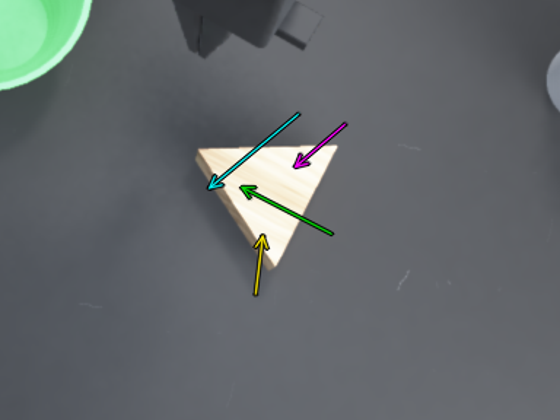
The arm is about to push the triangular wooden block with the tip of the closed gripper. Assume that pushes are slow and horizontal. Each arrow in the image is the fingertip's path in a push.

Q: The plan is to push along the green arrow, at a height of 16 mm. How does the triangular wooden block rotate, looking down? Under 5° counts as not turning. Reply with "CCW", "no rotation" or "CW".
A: CW
